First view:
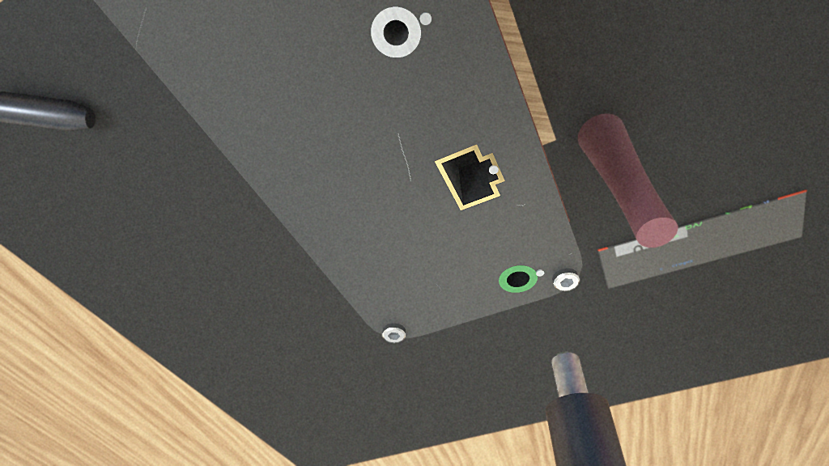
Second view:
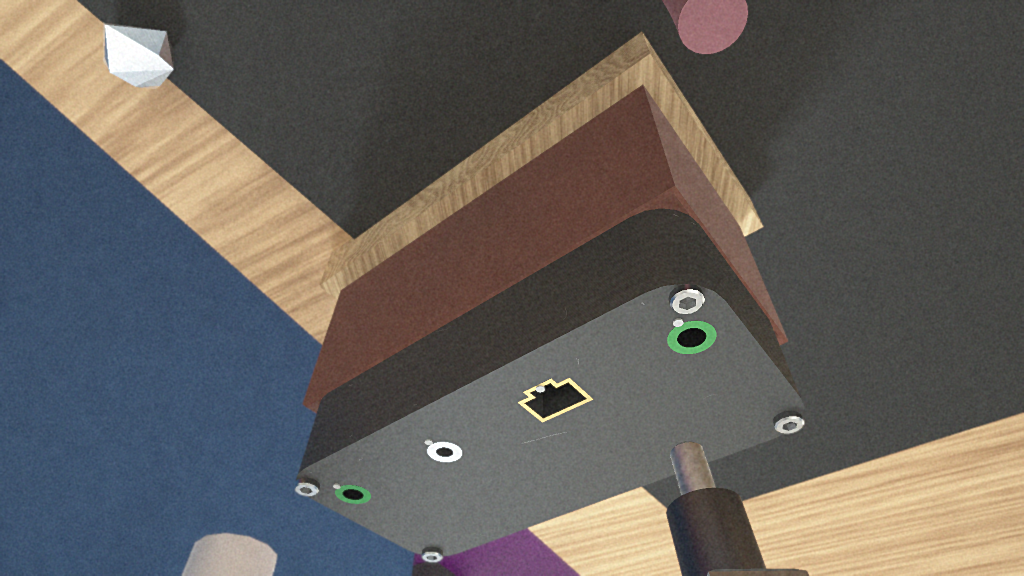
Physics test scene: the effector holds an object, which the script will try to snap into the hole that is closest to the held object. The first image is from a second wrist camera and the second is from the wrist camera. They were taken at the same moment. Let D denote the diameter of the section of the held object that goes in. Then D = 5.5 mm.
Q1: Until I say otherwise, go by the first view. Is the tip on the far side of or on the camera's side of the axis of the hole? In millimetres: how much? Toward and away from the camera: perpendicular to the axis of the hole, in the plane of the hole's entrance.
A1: camera's side, 4.6 mm
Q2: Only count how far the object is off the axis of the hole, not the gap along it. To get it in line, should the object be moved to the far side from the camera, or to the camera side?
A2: To the far side from the camera, 4.6 mm.
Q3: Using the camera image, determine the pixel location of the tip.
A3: [564, 356]
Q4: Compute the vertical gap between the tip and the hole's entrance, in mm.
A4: 28.1 mm
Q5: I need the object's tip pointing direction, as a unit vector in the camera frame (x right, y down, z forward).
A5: [0.00, -0.71, 0.71]
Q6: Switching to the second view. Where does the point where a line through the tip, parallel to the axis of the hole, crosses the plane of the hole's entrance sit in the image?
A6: [659, 328]
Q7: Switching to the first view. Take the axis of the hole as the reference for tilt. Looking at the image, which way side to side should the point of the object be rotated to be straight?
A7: Left
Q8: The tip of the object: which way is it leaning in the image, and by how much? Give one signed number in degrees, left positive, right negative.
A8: -2°
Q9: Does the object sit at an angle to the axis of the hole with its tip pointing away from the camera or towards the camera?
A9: towards
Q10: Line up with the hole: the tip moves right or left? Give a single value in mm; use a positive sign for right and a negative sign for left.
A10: -5.8
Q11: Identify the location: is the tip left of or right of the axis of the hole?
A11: right
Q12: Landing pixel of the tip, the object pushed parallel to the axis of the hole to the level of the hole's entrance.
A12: [538, 261]
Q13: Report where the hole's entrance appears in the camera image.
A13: [518, 279]
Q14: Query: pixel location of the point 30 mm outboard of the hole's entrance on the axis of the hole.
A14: [541, 382]
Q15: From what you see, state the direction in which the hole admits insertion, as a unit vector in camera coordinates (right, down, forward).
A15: [0.00, -0.65, 0.76]
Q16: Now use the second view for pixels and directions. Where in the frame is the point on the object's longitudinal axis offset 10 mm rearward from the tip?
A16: [701, 502]
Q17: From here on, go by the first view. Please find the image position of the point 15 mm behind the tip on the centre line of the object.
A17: [581, 428]
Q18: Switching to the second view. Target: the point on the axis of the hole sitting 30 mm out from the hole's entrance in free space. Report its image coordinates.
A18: [725, 467]
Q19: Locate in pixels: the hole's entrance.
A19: [691, 337]
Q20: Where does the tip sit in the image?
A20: [685, 447]
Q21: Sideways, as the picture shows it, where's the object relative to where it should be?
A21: Too far left
